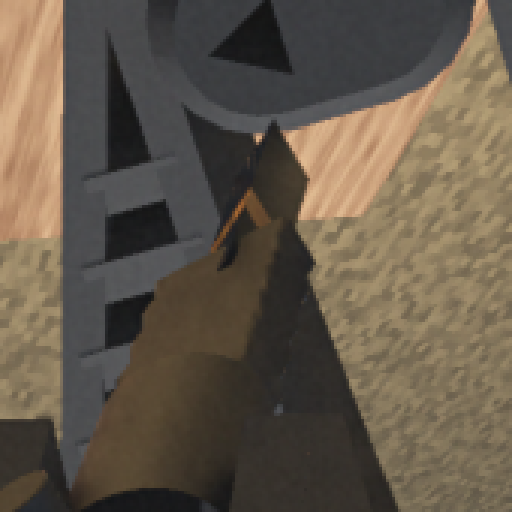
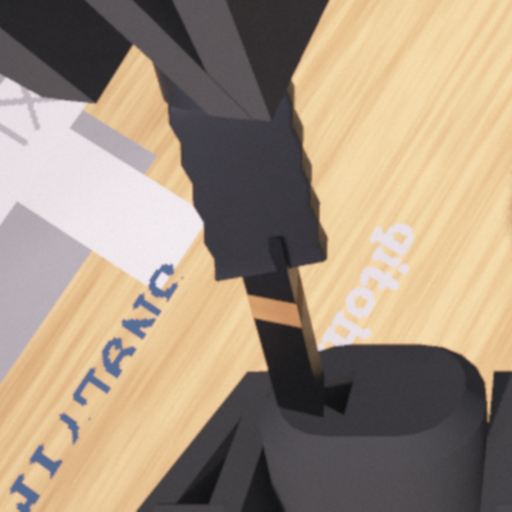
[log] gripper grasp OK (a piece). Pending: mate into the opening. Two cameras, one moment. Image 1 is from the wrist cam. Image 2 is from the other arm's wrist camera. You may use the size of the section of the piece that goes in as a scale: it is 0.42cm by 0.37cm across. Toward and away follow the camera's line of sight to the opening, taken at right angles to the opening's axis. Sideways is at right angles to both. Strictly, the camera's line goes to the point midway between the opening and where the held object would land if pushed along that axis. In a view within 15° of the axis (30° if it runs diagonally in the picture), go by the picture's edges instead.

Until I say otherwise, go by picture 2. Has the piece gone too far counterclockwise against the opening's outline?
Yes

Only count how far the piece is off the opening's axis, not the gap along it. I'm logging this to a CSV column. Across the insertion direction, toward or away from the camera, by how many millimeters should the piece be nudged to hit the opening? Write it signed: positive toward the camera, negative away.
-5.0

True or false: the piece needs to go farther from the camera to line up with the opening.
True

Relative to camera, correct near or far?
Far

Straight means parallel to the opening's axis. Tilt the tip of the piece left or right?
Left

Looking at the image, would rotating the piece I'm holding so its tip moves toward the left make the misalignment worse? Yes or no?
No

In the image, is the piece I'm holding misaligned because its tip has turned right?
Yes

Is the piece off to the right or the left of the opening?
It's off to the left.

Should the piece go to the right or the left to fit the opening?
It should go to the right.
